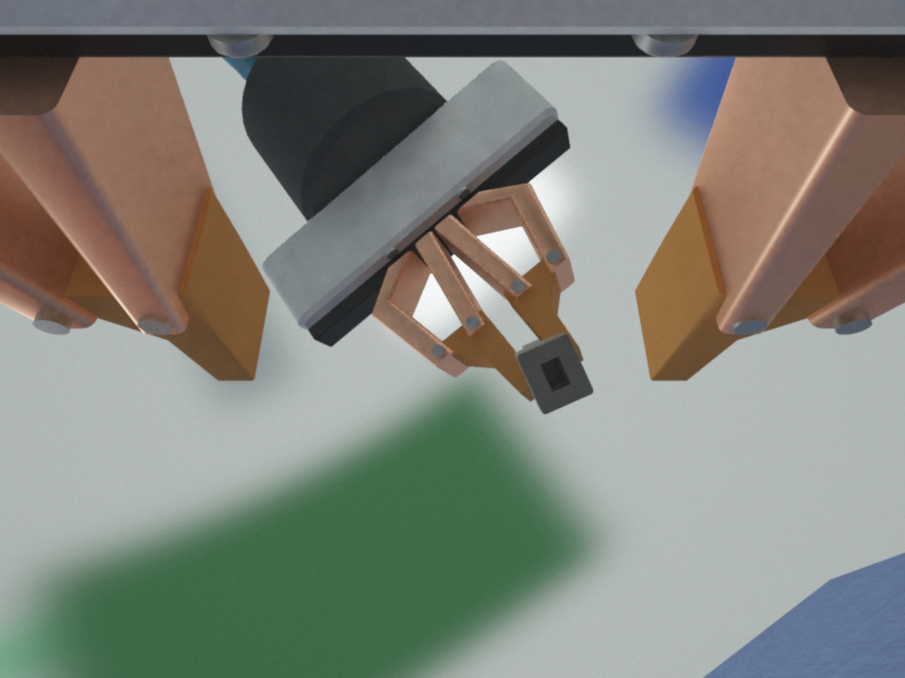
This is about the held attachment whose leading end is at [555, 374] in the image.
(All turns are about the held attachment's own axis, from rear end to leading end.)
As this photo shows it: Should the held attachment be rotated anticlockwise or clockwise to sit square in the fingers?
anticlockwise
